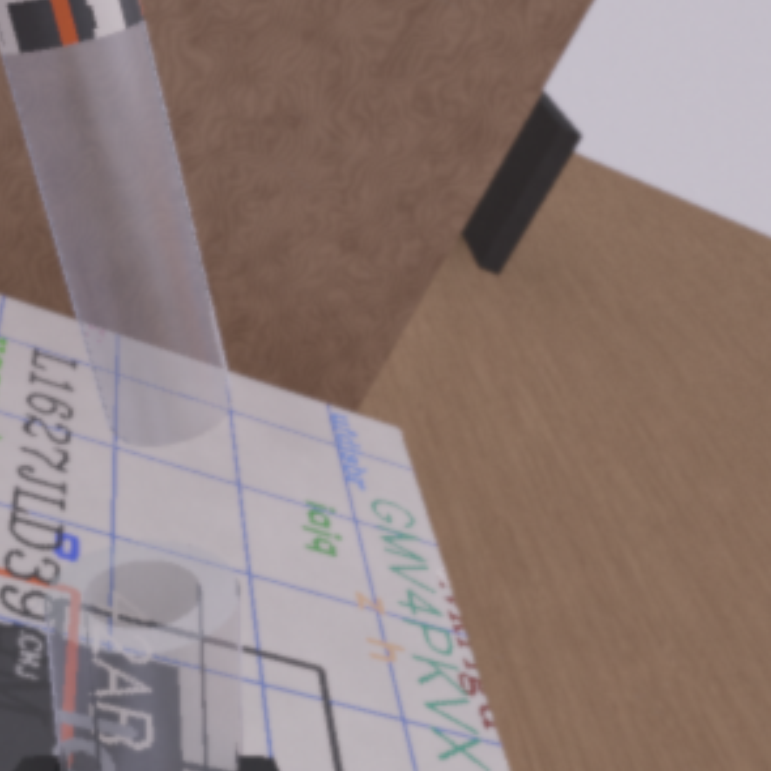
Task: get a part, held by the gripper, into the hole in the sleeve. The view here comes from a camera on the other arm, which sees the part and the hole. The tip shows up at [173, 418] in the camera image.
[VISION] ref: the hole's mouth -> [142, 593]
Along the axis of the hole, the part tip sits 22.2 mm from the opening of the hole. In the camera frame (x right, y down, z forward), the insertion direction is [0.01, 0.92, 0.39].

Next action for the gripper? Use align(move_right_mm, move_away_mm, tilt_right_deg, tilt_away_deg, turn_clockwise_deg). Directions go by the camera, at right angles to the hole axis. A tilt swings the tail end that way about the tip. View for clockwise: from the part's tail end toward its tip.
align(-3.5, 7.2, 11, -1, 0)
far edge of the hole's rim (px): [141, 560]
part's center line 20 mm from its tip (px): [113, 191]
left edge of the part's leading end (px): [116, 431]
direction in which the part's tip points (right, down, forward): [0.20, 0.90, 0.38]
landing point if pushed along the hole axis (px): [182, 635]
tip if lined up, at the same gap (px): [130, 384]
